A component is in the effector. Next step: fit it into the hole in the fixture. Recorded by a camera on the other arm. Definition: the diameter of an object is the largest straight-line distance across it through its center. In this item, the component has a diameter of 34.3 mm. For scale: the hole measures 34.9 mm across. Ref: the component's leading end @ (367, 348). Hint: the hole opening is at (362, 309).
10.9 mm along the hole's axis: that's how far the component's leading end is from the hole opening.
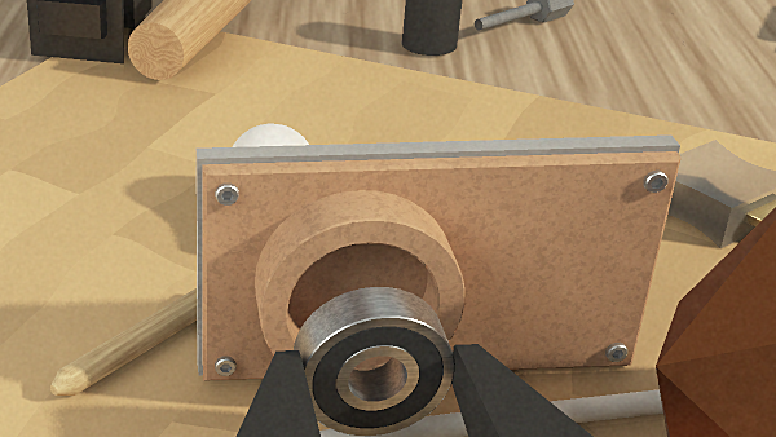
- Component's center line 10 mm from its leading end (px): (377, 376)
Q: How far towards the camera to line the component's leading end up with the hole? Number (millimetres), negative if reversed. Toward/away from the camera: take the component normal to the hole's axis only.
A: +3
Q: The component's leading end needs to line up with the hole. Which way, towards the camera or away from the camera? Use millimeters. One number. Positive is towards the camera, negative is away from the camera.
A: +3
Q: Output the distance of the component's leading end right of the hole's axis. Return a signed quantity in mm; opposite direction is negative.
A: -1
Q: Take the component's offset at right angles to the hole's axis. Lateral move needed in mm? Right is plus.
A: 1 mm
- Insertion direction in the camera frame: [-0.05, -0.54, 0.84]
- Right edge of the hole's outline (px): (436, 287)
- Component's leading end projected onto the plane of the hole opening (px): (359, 321)
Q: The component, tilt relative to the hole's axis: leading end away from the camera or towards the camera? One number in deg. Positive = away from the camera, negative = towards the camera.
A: -3.6
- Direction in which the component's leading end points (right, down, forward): [-0.09, -0.59, 0.80]
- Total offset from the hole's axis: 3 mm
